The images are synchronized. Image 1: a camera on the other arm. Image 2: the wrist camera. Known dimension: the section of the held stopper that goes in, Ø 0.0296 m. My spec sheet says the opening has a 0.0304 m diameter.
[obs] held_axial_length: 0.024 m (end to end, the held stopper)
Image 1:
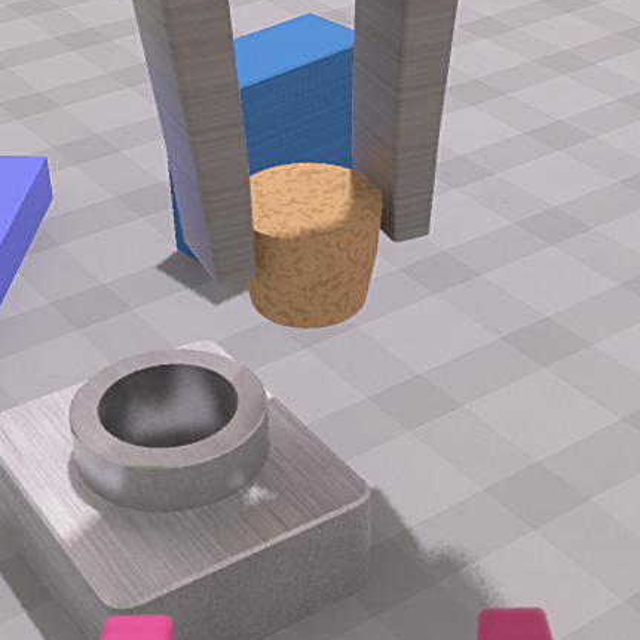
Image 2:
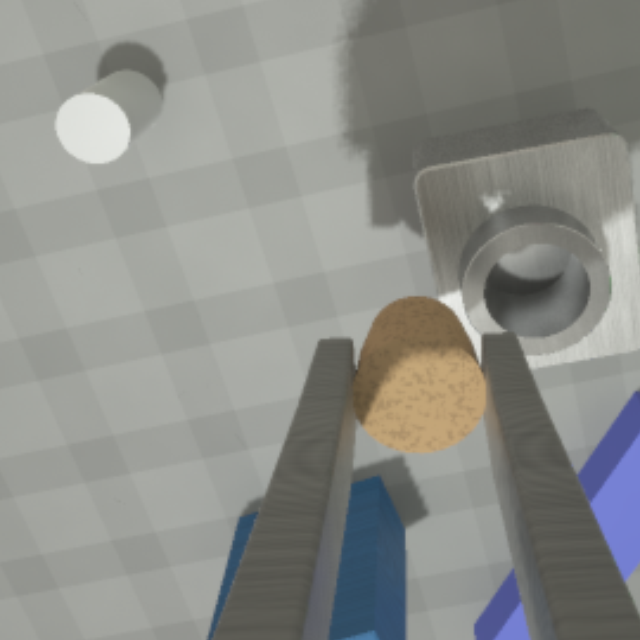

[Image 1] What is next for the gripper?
Shift the held stopper 3.20 cm left and 1.38 cm toward the camera. Then push it straight in.
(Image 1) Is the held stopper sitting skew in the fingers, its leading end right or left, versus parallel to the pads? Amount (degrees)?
0 deg
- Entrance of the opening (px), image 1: [168, 404]
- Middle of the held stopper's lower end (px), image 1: [308, 294]
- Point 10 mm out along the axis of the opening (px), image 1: [163, 366]
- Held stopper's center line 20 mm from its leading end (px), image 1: [307, 215]
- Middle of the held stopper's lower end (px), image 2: [416, 338]
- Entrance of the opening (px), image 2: [537, 291]
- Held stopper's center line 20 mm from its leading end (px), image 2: [418, 386]
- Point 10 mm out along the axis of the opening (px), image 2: [543, 311]
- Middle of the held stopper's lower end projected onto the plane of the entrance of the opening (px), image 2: [415, 304]
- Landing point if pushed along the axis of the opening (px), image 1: [310, 357]
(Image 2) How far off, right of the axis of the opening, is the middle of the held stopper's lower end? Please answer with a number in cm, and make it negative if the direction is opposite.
-3.47
